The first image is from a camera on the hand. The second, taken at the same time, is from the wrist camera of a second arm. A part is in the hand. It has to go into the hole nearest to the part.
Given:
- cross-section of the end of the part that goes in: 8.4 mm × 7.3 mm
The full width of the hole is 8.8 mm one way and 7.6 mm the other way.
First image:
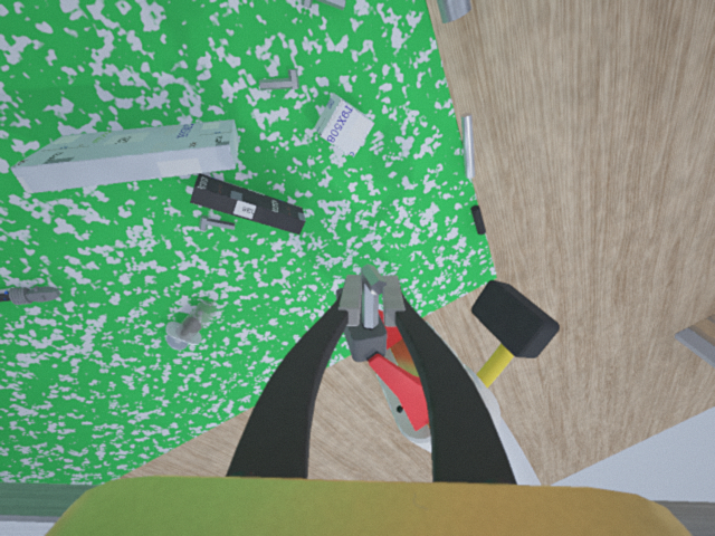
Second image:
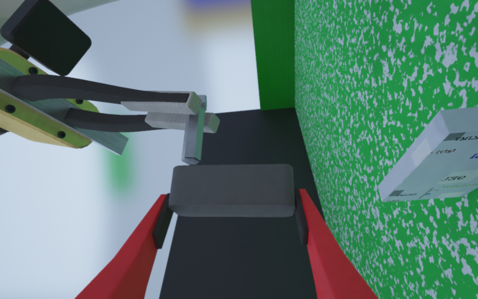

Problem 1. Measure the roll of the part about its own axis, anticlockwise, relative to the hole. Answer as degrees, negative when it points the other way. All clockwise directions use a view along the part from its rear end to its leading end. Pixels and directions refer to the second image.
+5
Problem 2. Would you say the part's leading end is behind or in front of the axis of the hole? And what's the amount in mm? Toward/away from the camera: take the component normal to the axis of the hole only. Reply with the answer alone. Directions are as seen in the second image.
2.4 mm behind
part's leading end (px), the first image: (370, 323)
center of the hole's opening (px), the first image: (369, 324)
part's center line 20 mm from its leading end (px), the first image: (370, 292)
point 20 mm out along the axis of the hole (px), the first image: (369, 295)
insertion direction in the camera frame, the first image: [0.00, 0.84, 0.54]
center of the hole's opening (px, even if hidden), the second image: (200, 171)
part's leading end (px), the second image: (190, 161)
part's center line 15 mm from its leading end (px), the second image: (194, 131)
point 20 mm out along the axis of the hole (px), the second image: (204, 130)
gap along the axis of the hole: 5.3 mm
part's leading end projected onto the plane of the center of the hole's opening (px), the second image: (189, 173)
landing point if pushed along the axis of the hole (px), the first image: (369, 331)
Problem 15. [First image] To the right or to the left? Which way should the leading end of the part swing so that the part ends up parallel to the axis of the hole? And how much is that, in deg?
0°
